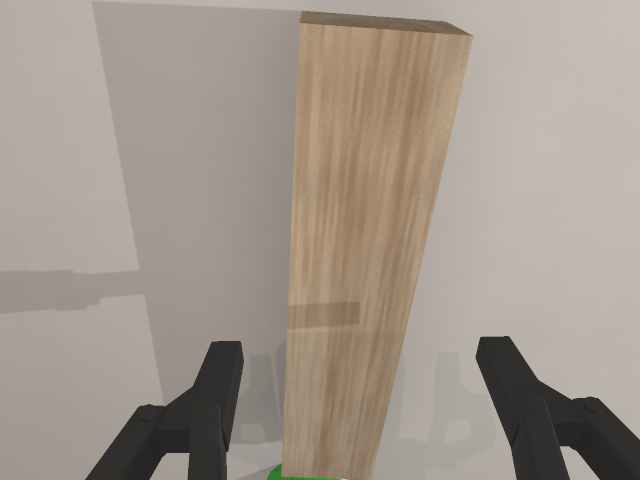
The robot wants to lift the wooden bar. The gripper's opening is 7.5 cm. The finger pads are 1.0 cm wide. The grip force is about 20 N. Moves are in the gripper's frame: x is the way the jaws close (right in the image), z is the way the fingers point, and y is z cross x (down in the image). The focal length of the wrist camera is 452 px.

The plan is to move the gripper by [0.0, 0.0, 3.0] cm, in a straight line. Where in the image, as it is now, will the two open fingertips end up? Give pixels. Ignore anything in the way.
[253, 292] and [453, 289]

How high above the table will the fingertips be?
2.0 cm

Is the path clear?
Yes.
